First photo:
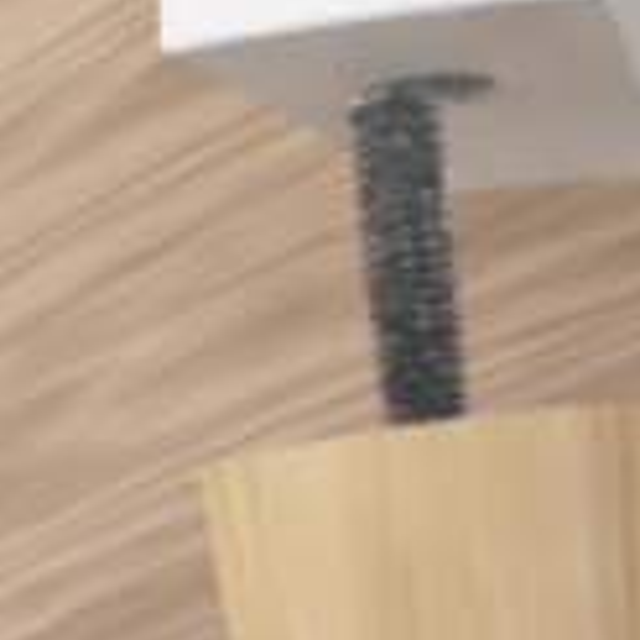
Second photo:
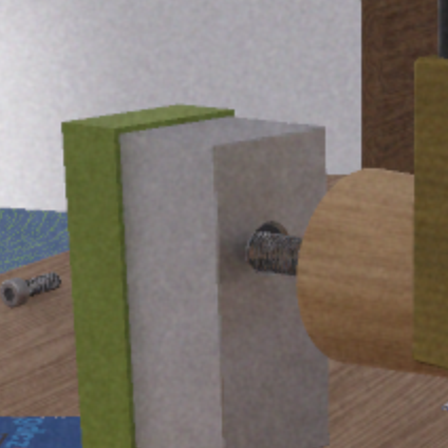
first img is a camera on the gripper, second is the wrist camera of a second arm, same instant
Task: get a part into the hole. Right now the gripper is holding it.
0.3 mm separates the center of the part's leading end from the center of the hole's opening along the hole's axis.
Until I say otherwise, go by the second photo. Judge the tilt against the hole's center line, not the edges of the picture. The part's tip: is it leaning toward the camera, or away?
toward
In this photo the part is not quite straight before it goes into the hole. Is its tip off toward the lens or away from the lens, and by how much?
Toward the lens, 4°
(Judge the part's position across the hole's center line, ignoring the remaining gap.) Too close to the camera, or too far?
Too close.
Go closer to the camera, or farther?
Farther.
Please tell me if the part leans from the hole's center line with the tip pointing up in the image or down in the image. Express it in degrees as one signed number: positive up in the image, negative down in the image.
-1
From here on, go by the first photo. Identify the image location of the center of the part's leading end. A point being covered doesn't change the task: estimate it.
x=394, y=101
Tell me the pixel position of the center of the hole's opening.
x=435, y=91
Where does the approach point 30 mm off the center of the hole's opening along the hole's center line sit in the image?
x=454, y=583
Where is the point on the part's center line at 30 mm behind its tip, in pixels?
x=446, y=588
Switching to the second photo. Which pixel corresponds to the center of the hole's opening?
x=269, y=249
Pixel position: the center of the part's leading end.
x=258, y=250
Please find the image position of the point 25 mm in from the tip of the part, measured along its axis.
x=387, y=270
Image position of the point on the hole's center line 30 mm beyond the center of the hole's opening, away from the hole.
x=416, y=277
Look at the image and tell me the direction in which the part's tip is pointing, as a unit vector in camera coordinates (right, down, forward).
[-0.66, -0.21, 0.72]
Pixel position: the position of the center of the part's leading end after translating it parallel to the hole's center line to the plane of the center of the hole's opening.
x=256, y=250
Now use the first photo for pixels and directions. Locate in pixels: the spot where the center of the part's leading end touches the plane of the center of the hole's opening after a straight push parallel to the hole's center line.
x=394, y=95
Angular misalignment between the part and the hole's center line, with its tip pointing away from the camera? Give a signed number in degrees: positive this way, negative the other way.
+1
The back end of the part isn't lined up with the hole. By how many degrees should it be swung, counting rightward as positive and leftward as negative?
-4°
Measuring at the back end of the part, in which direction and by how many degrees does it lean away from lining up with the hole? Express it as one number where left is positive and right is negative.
-4°
